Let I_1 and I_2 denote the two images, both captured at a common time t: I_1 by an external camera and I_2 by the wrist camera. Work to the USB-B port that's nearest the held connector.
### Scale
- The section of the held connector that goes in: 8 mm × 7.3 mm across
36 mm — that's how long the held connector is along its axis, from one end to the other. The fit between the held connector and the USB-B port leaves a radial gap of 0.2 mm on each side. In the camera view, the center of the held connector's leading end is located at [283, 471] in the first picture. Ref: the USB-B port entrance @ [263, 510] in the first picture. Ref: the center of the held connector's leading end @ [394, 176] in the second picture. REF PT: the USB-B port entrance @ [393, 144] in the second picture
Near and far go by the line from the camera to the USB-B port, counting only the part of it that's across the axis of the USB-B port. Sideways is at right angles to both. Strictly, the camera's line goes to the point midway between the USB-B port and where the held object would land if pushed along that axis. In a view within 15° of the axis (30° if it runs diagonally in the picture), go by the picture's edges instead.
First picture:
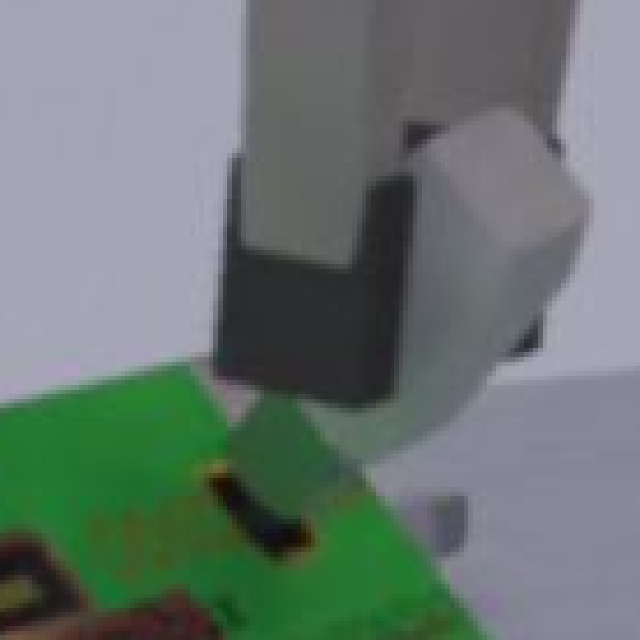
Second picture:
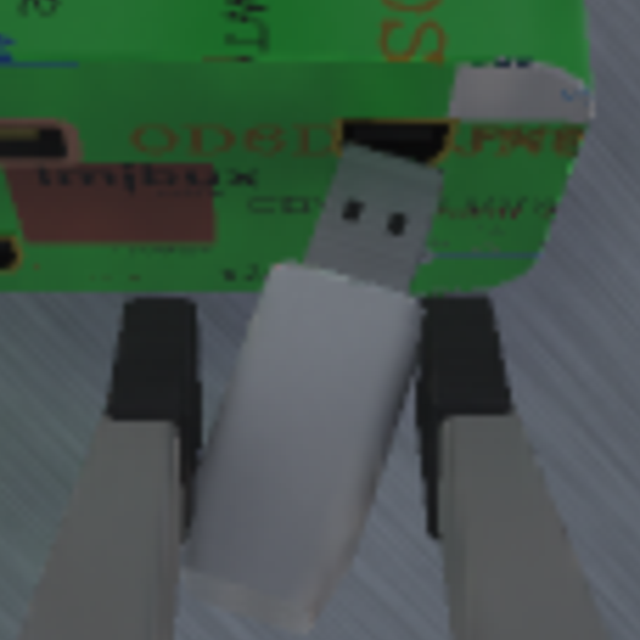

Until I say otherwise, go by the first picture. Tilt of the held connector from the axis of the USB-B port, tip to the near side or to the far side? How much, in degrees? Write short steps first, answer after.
If it were straight, the held connector would be seen about 61° from end-on
It's seen about 43° from end-on
Its tail end leans 61 - 43 = 18° to the near side, so its tip points to the far side
Final answer: far side, 18°
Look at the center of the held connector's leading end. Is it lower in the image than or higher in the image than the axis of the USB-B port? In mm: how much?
higher, 1.0 mm
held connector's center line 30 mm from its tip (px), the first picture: [470, 231]
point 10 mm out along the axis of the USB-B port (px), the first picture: [350, 426]
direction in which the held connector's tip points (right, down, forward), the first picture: [-0.46, 0.49, 0.74]
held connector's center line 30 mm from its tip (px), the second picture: [273, 524]
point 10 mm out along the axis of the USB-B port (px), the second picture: [396, 258]
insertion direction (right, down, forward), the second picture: [-0.01, -0.92, 0.39]
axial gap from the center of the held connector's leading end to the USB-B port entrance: 3.4 mm
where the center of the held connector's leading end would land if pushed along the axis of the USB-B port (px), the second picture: [393, 138]
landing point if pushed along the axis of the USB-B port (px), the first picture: [254, 500]
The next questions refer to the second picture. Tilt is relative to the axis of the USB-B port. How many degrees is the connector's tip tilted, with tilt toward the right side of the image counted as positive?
18°
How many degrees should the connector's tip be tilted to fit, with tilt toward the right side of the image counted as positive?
-18°
